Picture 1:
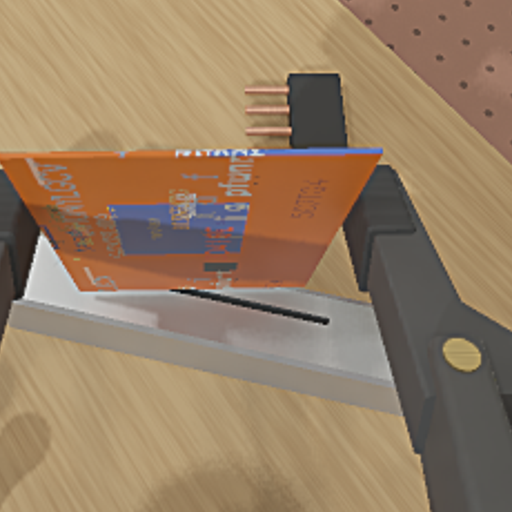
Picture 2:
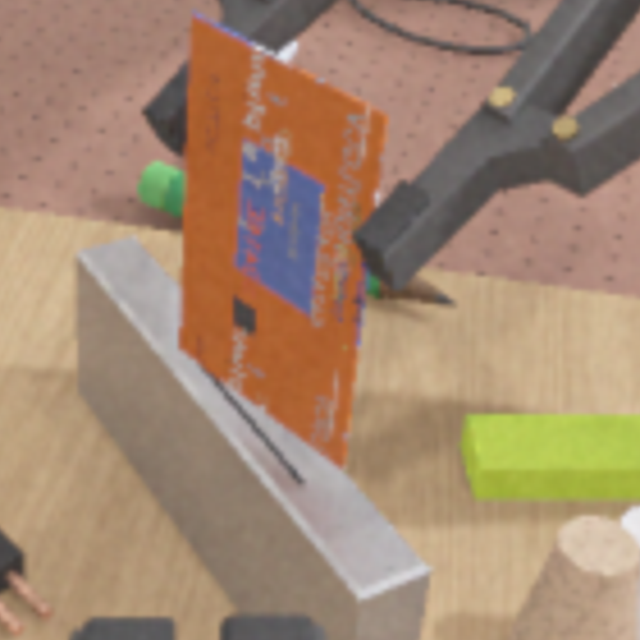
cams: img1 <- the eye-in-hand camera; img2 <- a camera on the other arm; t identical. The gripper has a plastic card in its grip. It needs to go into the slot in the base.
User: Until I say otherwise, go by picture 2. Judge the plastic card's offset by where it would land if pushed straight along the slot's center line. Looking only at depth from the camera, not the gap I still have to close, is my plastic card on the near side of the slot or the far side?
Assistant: It's on the near side.
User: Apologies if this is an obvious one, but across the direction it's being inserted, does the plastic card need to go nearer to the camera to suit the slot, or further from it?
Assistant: further
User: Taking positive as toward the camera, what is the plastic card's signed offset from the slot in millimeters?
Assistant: +5.3 mm
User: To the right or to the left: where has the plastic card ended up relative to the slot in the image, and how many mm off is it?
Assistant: To the right, 3.7 mm
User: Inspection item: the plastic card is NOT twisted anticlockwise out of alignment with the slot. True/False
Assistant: False
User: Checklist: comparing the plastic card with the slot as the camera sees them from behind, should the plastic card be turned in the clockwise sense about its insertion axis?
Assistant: Yes
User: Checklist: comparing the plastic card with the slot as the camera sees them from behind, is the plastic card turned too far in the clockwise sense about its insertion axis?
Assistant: No
